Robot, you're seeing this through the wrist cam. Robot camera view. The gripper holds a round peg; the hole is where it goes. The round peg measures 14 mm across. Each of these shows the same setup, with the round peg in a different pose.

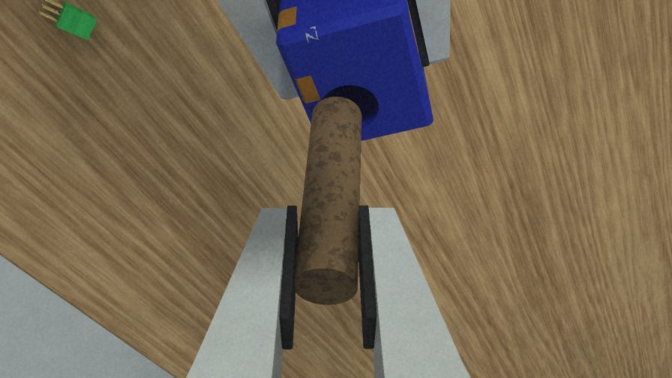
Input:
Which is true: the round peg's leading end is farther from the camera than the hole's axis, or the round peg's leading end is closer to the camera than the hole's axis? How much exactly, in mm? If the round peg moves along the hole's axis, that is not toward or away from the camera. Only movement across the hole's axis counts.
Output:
2.1 mm farther
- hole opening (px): (349, 108)
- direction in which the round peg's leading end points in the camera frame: [0.04, -0.73, 0.68]

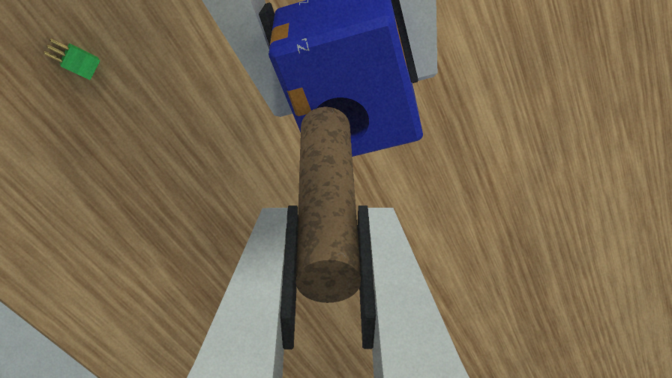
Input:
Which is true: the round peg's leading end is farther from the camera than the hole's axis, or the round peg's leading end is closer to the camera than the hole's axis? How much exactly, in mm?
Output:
1.3 mm farther
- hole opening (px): (340, 122)
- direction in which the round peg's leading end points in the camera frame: [-0.02, -0.65, 0.76]

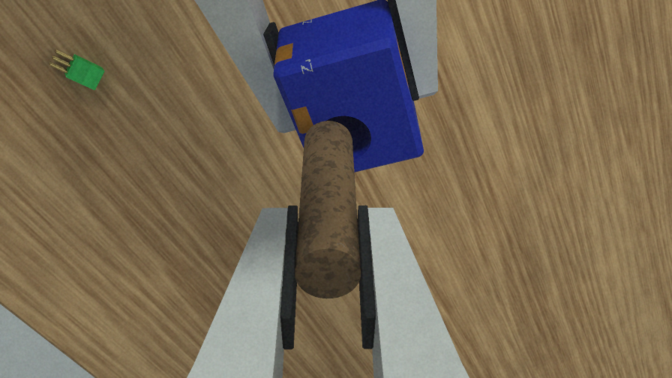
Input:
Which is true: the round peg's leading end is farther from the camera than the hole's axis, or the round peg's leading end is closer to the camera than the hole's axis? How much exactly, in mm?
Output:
0.2 mm farther
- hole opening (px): (342, 139)
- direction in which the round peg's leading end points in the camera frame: [-0.01, -0.55, 0.83]

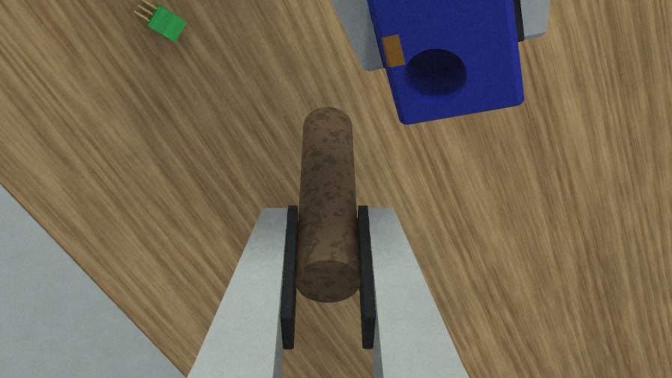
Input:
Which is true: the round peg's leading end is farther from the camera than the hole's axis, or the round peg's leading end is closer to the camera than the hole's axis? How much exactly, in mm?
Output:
19.7 mm farther
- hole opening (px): (434, 77)
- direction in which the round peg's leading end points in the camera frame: [-0.01, -0.65, 0.76]

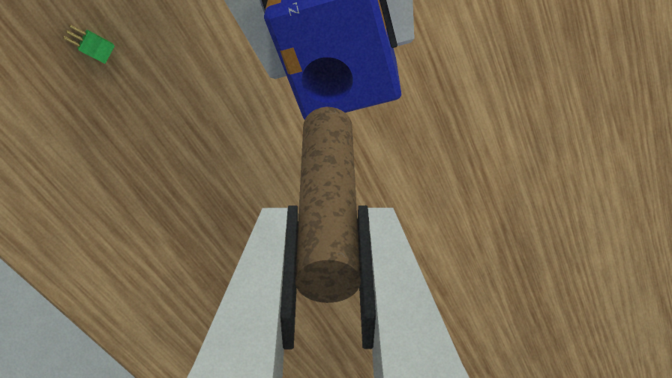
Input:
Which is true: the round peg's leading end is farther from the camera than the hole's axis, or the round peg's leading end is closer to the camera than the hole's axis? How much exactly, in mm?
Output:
0.4 mm closer
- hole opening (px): (327, 80)
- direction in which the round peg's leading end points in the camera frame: [-0.01, -0.65, 0.76]
